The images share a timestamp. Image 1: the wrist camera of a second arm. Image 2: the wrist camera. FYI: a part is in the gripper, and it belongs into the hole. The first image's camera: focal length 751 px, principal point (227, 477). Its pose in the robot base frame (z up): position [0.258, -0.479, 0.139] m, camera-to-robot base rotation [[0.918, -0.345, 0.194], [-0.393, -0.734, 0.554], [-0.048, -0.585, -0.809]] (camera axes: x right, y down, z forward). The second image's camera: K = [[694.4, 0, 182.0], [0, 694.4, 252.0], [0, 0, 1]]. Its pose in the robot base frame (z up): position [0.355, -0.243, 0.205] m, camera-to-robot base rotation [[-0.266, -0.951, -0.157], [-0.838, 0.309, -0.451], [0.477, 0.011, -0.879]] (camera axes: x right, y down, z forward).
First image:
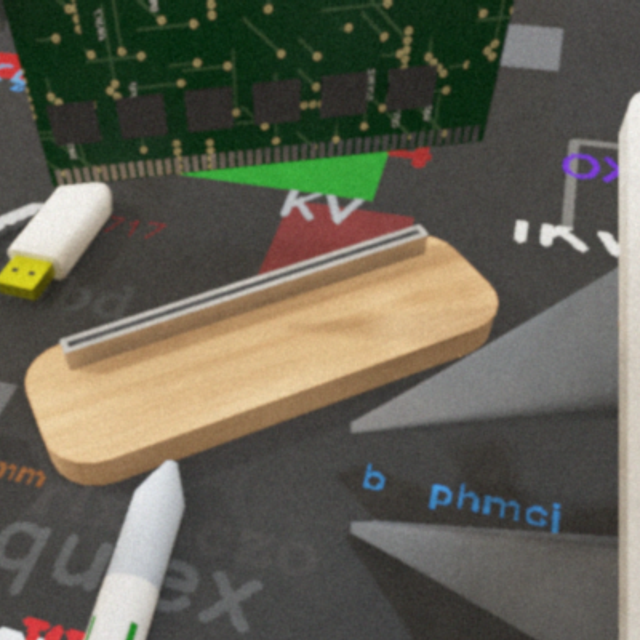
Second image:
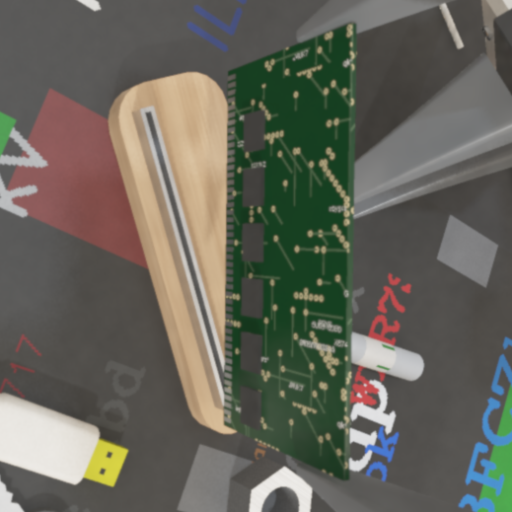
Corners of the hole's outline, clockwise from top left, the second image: (146, 119), (152, 117), (230, 397), (225, 400)
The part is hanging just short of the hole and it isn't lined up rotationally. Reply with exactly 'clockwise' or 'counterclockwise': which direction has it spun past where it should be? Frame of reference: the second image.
clockwise
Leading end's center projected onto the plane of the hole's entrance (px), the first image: (268, 270)
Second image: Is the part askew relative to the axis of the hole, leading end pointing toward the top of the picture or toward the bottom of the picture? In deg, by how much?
Up, 1 degree
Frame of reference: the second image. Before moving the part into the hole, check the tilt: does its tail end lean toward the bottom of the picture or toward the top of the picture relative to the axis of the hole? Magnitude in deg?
Down, 1 degree
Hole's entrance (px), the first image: (252, 285)
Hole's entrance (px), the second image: (190, 263)
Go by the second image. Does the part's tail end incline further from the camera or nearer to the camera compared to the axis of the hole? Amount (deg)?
0 degrees
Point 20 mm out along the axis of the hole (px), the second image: (224, 265)
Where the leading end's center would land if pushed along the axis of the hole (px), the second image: (176, 248)
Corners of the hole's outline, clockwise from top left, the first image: (74, 339), (410, 231), (414, 235), (76, 344)
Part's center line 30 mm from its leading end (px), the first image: (265, 17)
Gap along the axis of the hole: 30 mm
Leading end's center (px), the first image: (267, 163)
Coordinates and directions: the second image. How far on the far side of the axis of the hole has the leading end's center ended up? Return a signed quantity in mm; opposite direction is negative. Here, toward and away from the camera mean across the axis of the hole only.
-5
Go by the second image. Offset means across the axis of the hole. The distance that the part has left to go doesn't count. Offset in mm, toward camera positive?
5 mm
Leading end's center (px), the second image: (227, 249)
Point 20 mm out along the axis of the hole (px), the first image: (250, 215)
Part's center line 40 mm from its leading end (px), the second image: (322, 252)
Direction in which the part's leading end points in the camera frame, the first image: [0.06, 0.59, 0.80]
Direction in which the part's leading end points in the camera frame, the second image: [-0.47, -0.02, 0.88]
